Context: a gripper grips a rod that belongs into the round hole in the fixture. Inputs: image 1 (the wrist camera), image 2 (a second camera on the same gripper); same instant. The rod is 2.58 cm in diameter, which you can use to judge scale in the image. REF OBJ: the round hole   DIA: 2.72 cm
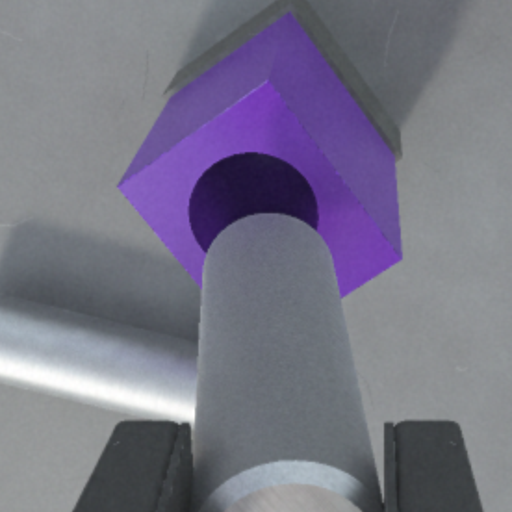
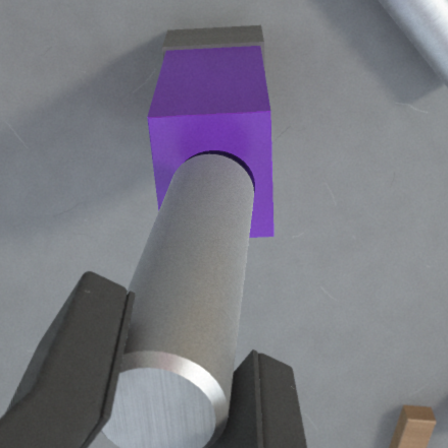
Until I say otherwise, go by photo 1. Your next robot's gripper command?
Tilt the rod's rear end 6 deg left, pivoting on its tip. Move the rod 5.4 mm left and 4.9 mm to the near side. Then guide it straight in.
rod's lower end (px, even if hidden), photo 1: [268, 270]
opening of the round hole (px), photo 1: [253, 214]
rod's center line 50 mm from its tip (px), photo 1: [277, 391]
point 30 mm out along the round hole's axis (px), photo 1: [239, 270]
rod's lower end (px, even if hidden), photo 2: [212, 190]
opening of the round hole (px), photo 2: [214, 186]
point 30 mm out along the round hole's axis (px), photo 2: [212, 235]
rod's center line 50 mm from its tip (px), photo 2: [189, 280]
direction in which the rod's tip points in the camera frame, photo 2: [0.09, -0.42, 0.90]
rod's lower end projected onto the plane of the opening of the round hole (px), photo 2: [213, 167]
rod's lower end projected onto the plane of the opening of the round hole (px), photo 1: [274, 241]
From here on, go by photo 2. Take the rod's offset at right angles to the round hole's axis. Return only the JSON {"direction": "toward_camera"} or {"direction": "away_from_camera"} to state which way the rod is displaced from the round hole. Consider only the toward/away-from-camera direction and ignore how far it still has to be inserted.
{"direction": "toward_camera"}
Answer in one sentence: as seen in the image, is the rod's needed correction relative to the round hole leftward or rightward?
Its needed correction is rightward.
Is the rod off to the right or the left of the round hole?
It's off to the left.
